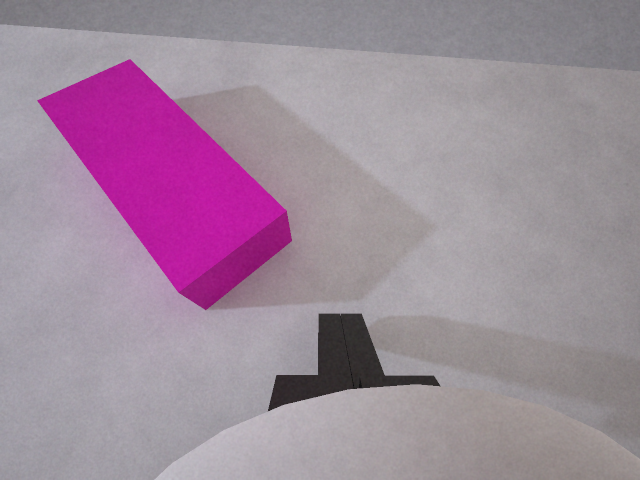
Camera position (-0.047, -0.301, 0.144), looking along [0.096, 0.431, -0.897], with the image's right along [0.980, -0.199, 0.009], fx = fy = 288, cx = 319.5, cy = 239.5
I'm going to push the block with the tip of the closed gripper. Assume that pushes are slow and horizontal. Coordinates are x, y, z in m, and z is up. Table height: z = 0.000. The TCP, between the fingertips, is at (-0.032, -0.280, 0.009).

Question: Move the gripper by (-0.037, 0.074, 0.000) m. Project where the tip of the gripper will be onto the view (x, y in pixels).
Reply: (243, 204)

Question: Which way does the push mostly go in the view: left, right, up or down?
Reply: up

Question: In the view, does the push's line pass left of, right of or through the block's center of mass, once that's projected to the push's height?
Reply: Right of it

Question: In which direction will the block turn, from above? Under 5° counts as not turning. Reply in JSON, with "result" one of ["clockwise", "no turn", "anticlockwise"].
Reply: {"result": "anticlockwise"}
